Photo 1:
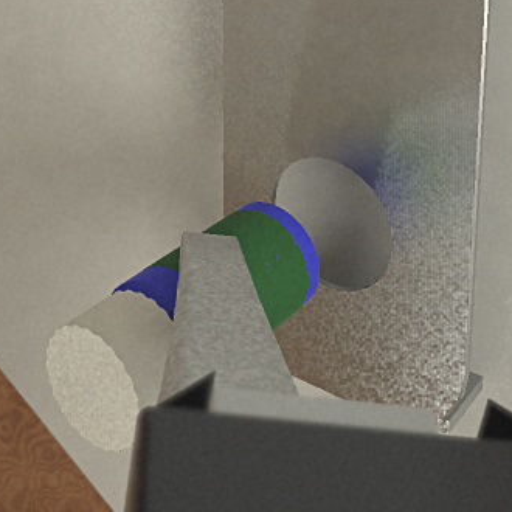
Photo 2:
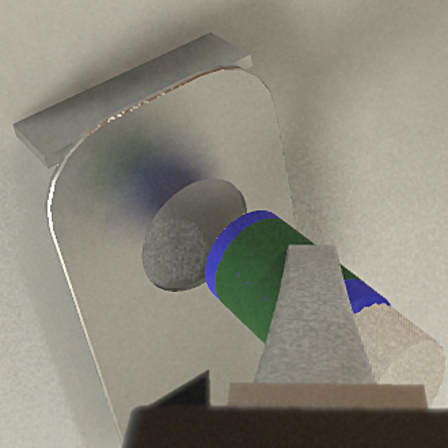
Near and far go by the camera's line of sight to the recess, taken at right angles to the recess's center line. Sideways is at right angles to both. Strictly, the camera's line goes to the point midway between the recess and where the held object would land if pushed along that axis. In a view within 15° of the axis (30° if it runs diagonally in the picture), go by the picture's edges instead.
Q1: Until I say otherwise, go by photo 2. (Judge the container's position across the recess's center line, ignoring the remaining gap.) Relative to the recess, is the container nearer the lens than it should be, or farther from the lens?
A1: Farther
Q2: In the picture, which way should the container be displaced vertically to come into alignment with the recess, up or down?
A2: Down
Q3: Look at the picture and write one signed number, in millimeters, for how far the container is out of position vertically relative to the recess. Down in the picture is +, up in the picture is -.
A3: -3.8 mm
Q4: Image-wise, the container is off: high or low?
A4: High
